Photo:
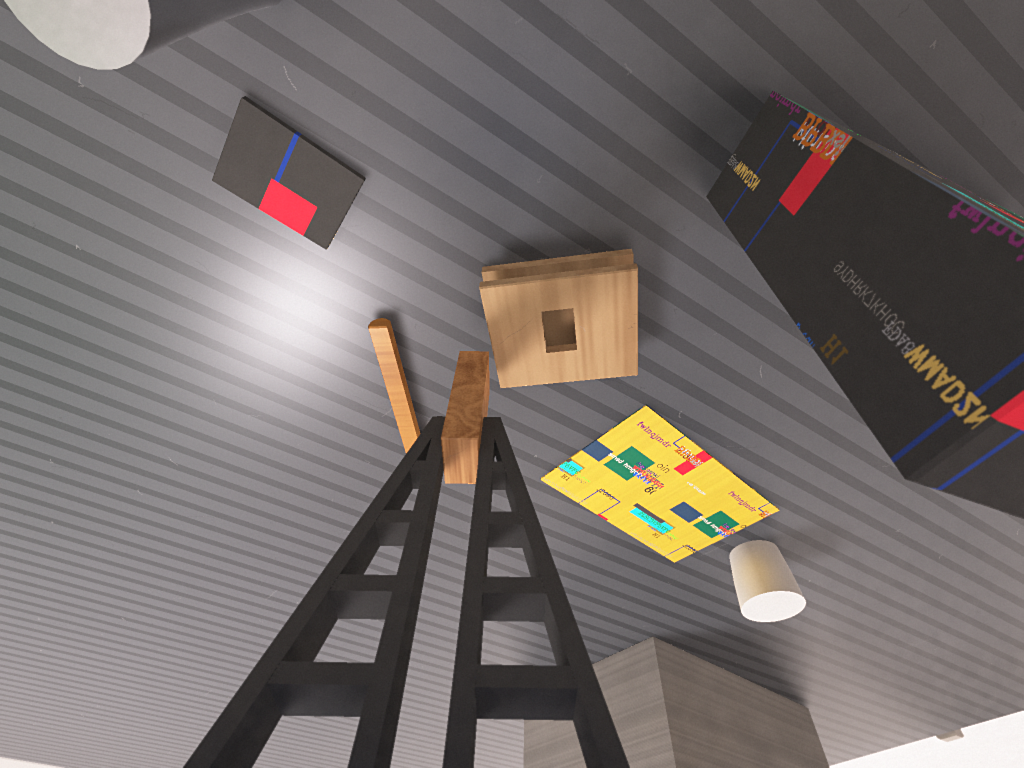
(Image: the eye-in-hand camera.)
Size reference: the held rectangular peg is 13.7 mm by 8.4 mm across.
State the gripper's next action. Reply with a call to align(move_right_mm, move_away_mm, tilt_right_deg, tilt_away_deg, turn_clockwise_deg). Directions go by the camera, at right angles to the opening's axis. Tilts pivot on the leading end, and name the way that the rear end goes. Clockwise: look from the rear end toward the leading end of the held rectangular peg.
align(24.1, -12.4, -1, 7, -9)
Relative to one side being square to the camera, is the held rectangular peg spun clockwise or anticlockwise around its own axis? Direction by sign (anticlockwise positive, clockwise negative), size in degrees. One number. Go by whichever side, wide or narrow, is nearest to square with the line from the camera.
9
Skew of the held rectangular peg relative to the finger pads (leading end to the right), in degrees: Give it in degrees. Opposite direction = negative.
0
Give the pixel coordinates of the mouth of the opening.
(559, 331)
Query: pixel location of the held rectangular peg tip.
(475, 371)
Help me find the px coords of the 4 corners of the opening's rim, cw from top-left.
(540, 311), (573, 308), (577, 349), (546, 353)
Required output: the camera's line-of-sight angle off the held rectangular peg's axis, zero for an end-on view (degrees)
31°
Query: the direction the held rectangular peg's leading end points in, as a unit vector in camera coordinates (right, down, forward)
[0.01, -0.54, 0.84]
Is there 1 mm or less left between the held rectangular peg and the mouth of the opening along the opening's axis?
no
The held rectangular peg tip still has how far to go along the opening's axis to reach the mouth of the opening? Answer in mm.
4 mm
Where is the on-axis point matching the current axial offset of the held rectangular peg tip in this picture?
(560, 339)
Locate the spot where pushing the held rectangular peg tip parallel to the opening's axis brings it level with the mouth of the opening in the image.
(476, 362)
